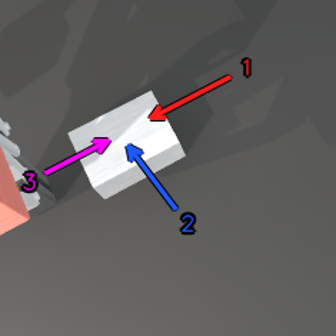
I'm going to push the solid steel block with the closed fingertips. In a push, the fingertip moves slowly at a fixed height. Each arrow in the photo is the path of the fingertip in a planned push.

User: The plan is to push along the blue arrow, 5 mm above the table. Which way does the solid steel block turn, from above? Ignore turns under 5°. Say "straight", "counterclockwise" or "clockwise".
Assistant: straight

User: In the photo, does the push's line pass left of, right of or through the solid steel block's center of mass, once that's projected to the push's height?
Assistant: Through it

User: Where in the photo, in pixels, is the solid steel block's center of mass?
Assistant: (128, 144)

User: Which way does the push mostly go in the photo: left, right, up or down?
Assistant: up

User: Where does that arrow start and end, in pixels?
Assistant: From (175, 208) to (129, 147)
